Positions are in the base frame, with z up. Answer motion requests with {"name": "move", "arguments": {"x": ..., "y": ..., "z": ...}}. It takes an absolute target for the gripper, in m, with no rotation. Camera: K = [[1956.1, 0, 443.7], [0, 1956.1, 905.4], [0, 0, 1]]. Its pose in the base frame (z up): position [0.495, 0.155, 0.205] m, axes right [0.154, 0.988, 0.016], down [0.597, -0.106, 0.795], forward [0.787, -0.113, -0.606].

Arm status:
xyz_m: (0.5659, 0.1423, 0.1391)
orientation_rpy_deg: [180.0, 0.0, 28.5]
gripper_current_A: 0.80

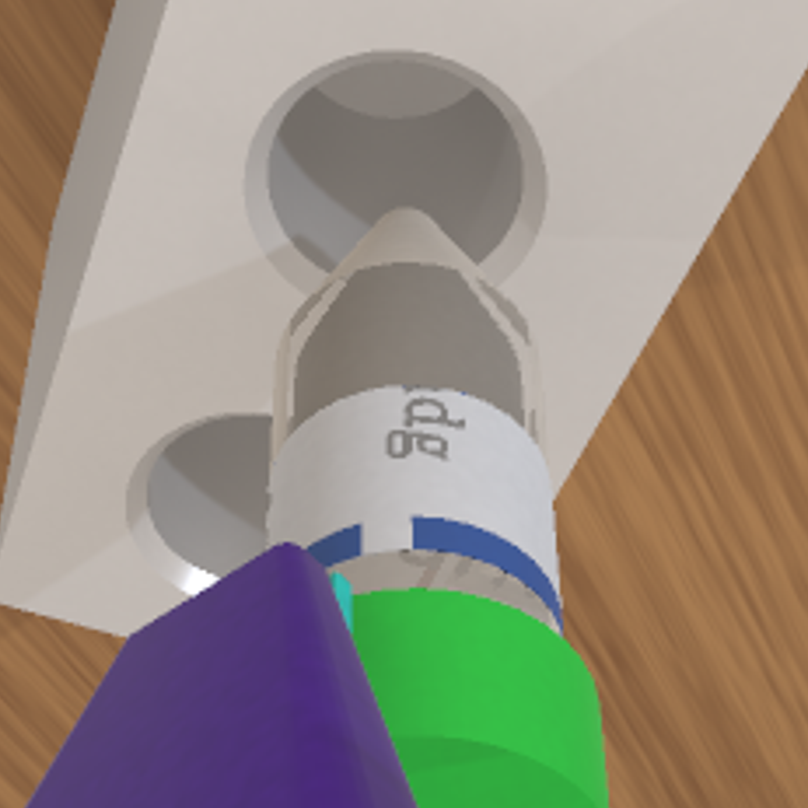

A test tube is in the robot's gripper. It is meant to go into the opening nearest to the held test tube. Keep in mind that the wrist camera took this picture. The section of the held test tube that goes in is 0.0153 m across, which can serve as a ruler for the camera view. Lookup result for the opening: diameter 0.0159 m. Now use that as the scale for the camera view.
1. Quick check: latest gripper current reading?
0.80 A
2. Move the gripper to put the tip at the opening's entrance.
{"name": "move", "arguments": {"x": 0.5642, "y": 0.1420, "z": 0.1373}}
